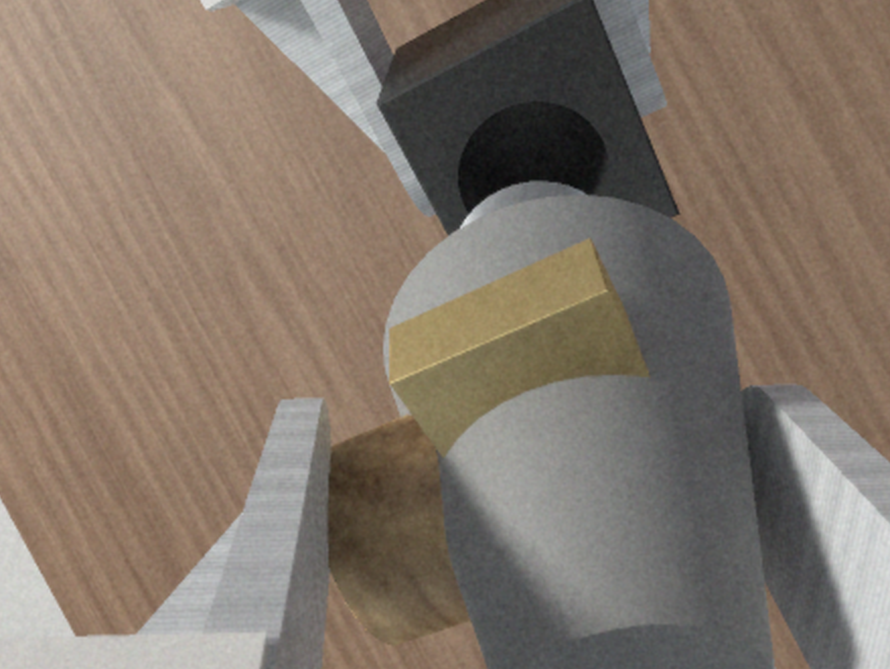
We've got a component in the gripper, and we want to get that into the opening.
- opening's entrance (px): (532, 176)
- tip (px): (531, 249)
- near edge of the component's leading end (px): (526, 182)
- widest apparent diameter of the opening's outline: 153 px
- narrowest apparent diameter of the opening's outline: 142 px
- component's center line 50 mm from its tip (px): (597, 532)
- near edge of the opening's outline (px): (526, 102)
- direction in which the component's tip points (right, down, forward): [0.00, -0.64, 0.77]
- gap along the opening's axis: 13 mm
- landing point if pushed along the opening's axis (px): (528, 210)
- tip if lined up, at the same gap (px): (536, 213)
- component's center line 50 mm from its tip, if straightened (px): (549, 485)
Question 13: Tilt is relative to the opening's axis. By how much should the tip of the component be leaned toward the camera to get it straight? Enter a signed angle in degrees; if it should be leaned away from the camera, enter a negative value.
-7.5°
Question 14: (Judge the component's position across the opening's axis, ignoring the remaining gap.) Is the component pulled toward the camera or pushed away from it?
pushed
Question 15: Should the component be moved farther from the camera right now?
No
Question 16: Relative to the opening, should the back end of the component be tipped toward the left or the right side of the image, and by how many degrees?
Toward the left side, 4.7 degrees
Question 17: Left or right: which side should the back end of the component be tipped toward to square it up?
Left
